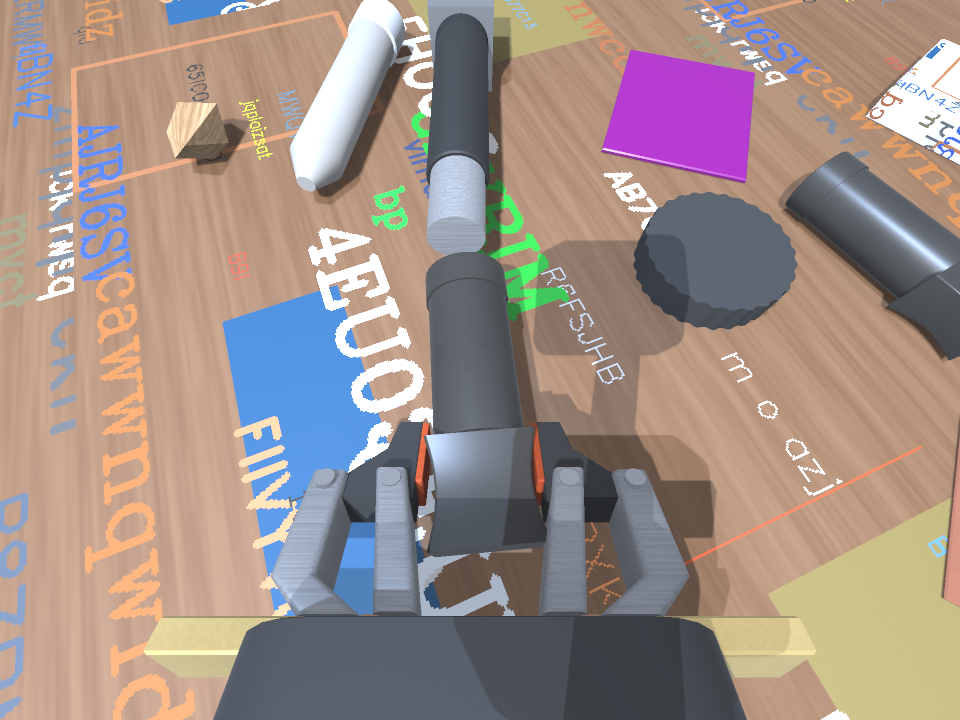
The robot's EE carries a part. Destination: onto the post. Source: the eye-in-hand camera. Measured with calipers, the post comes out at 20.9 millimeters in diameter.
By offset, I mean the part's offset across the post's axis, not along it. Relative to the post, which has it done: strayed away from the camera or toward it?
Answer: toward

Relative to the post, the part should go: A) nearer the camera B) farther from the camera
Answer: B

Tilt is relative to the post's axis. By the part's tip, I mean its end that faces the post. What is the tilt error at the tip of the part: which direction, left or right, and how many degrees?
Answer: Left, 4.7°

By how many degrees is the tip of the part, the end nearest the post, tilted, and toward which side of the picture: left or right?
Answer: 4.7° to the left

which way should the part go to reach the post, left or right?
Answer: left

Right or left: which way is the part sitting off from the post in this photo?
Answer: right

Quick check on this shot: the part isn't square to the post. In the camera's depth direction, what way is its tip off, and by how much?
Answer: Away from the camera, 3.3°

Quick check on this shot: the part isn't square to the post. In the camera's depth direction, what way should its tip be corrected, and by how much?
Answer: Toward the camera, 3.3°
